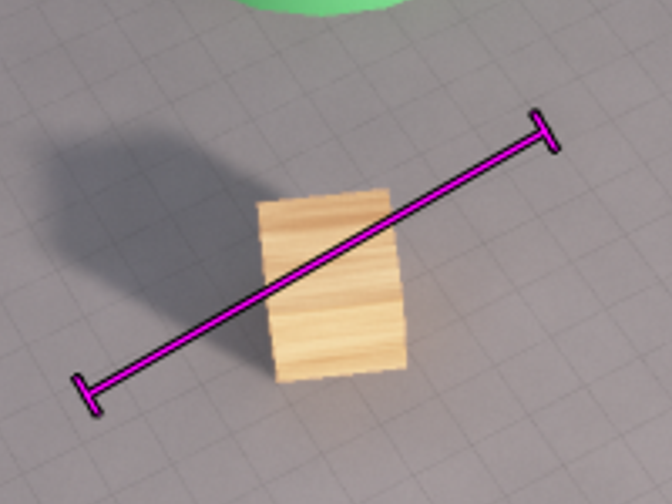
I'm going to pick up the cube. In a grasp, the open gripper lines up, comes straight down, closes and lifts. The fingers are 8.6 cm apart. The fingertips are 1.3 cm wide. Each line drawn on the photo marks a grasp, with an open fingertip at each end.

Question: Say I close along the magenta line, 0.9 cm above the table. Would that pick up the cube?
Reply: Yes.
